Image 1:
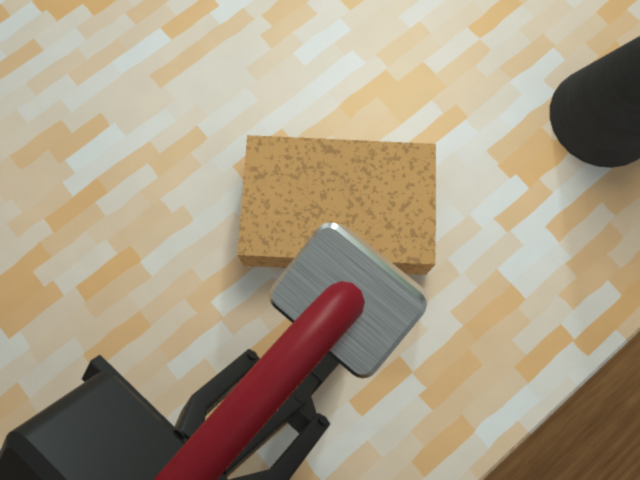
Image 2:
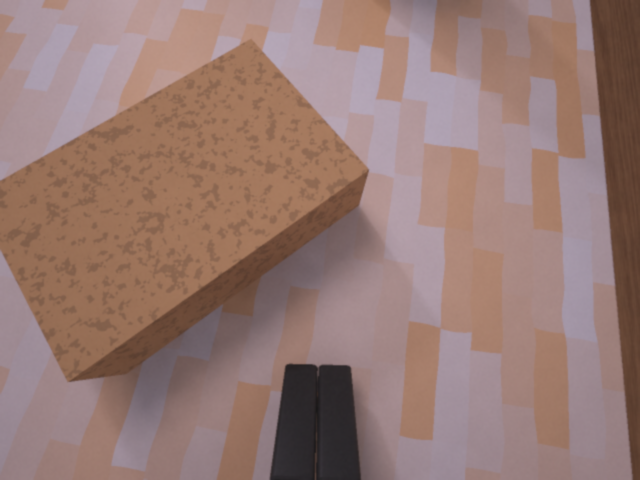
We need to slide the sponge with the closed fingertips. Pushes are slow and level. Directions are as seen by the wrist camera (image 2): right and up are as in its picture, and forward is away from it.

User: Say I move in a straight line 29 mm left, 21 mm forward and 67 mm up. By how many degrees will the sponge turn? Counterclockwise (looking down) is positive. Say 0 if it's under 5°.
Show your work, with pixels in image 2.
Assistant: The push goes from (317, 378) to (243, 185).
In image 2, it goes mostly up.
The center of mass is at (190, 201). Projected to the push's height, it's at (199, 211).
The push's line passes right of the center of mass.
Pushing up, right of the center of mass, turns it counterclockwise.
Answer: 26

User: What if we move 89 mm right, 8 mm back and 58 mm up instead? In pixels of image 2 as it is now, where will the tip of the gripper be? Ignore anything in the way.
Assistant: (609, 198)

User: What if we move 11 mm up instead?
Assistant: (317, 346)

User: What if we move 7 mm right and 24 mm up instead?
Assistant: (338, 305)
